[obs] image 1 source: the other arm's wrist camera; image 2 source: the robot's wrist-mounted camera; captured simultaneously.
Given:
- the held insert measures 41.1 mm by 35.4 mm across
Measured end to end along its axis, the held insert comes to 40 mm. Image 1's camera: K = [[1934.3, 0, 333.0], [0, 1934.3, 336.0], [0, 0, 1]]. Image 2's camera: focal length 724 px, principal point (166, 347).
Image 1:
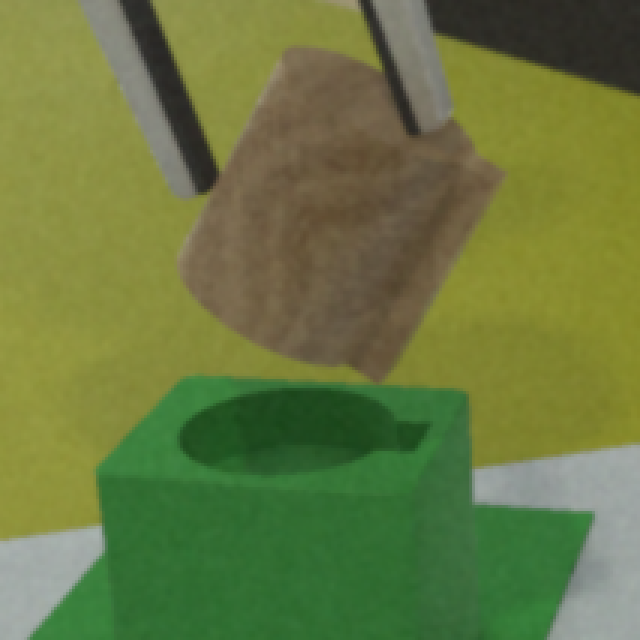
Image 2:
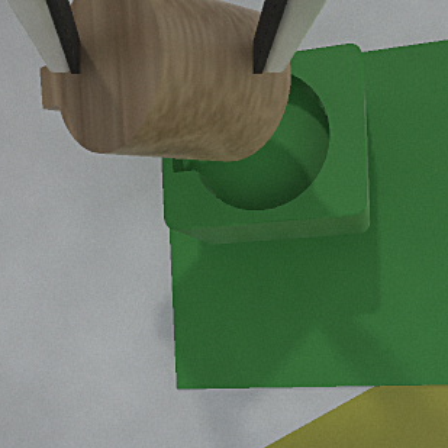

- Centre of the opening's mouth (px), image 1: (287, 429)
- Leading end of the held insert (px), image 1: (271, 303)
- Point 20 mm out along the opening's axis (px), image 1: (278, 324)
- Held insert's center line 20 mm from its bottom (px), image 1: (324, 206)
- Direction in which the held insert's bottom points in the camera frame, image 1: [-0.45, 0.80, 0.39]
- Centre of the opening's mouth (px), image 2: (258, 140)
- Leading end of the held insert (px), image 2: (232, 87)
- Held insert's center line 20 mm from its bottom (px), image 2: (173, 77)
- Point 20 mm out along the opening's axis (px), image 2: (245, 122)
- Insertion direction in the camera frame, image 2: [0.29, -0.05, 0.96]
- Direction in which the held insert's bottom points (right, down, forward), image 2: [0.73, -0.13, 0.67]
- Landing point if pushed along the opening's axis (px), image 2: (251, 115)
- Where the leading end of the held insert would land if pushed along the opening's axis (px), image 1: (283, 446)
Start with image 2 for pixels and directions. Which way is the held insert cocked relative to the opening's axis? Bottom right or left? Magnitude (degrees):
31° right
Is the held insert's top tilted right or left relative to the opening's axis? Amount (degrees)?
31° left
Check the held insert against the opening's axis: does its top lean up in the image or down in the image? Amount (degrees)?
5° down
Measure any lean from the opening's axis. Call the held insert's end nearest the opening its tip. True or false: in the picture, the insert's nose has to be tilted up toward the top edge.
False
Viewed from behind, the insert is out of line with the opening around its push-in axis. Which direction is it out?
Clockwise
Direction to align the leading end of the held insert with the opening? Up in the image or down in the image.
Down
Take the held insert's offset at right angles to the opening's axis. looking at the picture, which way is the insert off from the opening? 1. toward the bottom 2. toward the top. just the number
2
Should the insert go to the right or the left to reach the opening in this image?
The right
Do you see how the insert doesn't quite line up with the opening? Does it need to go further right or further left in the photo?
It needs to go further right.
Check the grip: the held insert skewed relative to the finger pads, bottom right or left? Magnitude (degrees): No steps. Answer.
47° right
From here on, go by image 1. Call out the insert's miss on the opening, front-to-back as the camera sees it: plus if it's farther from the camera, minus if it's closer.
-7.3 mm
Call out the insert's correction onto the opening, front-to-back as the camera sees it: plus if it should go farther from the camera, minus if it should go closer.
+7.3 mm
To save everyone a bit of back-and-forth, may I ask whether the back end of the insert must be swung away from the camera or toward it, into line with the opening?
Away
